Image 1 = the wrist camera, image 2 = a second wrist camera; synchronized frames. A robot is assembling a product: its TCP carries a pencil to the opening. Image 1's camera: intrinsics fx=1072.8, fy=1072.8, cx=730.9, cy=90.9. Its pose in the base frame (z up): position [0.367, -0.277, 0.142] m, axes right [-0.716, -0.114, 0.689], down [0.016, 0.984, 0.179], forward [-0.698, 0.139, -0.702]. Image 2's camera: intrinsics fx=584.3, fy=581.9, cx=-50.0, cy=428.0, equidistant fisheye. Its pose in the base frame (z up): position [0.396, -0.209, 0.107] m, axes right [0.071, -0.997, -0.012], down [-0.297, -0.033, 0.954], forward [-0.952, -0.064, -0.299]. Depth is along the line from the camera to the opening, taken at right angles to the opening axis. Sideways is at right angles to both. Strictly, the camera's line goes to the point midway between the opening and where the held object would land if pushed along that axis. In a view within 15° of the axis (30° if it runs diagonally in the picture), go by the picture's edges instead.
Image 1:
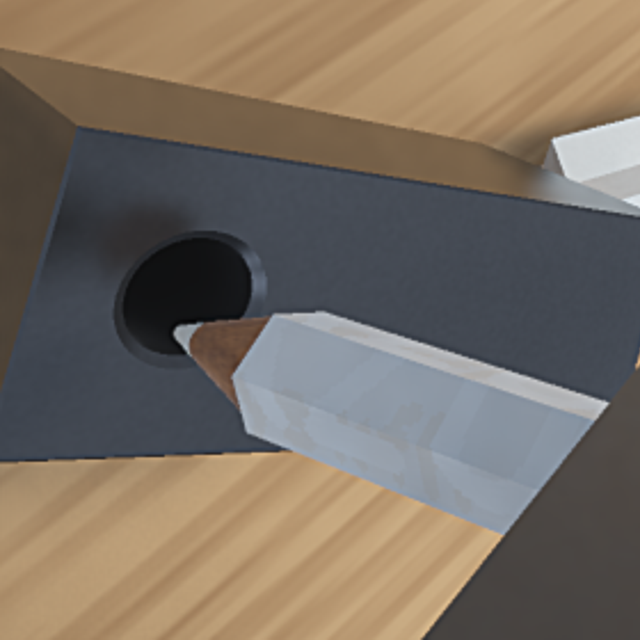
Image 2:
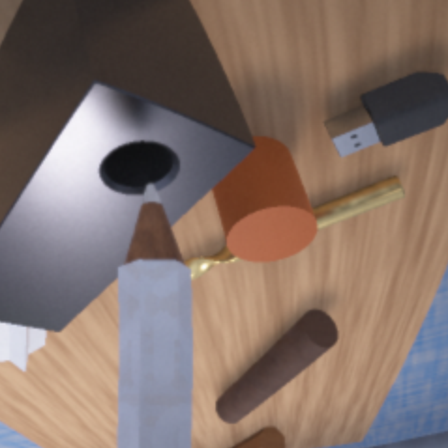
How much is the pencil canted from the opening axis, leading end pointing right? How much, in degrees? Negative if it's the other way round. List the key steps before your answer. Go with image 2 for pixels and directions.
Leading end at (150, 185)
30 mm back along its center line: (155, 397)
If it were straight, that would be at (185, 381)
The difference has a component of 33.4 px left
At about 7.77 px/mm, that's 33.4 / 7.77 = 4.3 mm
Its back end leans asin(4.3 / 30) = 8° that way, so its leading end points right
So: 8
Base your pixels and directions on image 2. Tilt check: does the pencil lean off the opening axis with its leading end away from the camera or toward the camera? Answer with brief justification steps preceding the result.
If it were straight, the pencil would be seen about 50° from end-on
It's seen about 68° from end-on
Its back end leans 68 - 50 = 18° away from the camera, so its leading end points toward the camera
So: Toward
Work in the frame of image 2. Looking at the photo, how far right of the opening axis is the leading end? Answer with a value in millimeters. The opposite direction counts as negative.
1.0
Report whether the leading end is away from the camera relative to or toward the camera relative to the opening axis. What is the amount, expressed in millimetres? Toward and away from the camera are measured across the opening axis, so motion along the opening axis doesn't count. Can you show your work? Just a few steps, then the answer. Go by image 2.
Image 2: leading end at (150, 185), opening at (139, 169)
Image 1: leading end at (179, 332), opening at (193, 299)
Let g be the gap along the axis, d the offset away from image 2's camera, and s the offset to the right in image 2
s ≈ 1.0 mm
In image 2 it looks 2.6 mm out along the axis: 0.75 g + 0.66 d = 2.6
In image 1 it looks 2.4 mm across the axis (down is positive): -0.97 d - 0.22 s = 2.4
Solving: g = 5.8 mm, d = -2.7 mm
So: Toward, 2.7 mm
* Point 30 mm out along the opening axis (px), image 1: (342, 438)
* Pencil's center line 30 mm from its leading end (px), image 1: (467, 435)
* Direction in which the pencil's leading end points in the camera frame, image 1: [-0.89, -0.14, 0.43]
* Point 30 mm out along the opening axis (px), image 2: (172, 347)
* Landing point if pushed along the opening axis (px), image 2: (143, 156)
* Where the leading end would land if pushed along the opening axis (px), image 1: (157, 309)
